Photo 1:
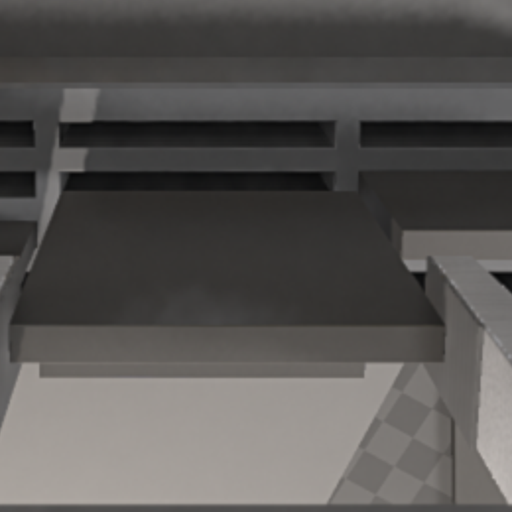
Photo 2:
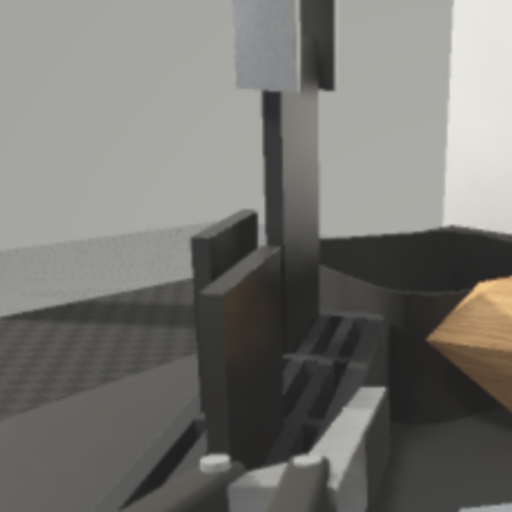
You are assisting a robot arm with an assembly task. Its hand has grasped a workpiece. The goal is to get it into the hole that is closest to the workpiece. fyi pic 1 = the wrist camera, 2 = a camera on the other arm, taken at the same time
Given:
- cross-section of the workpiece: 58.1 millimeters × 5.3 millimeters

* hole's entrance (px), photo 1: (196, 184)
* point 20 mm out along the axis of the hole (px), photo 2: (296, 329)
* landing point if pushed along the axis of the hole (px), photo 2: (297, 387)
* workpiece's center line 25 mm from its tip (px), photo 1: (212, 232)
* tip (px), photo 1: (208, 203)
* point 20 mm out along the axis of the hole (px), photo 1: (198, 204)
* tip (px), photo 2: (296, 328)
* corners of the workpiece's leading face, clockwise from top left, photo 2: (305, 306), (319, 307), (286, 355), (268, 354)
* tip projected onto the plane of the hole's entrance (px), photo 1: (205, 183)
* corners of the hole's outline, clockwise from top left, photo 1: (59, 171), (334, 171), (333, 197), (60, 197)
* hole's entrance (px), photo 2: (297, 385)
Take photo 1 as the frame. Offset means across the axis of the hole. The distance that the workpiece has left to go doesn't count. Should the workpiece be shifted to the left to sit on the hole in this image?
Yes
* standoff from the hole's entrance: 20.8 mm
